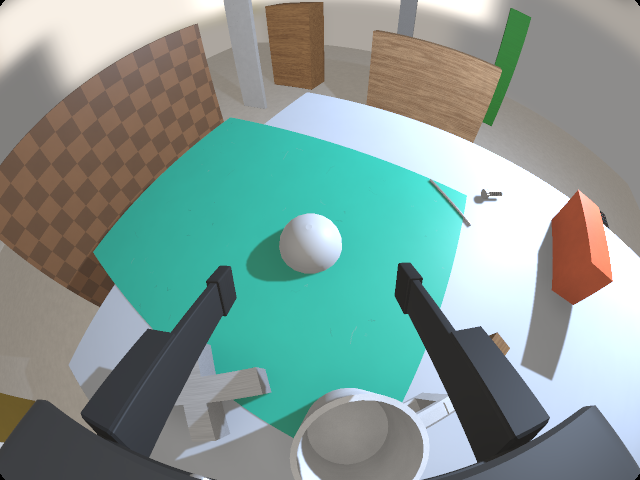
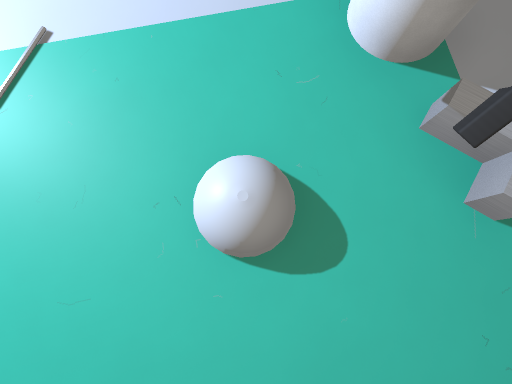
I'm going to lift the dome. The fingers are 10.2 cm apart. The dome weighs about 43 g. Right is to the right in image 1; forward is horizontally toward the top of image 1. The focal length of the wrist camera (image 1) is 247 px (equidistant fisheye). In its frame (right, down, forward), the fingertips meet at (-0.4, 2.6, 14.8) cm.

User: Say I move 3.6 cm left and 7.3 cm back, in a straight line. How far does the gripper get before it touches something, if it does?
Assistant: About 5.0 cm
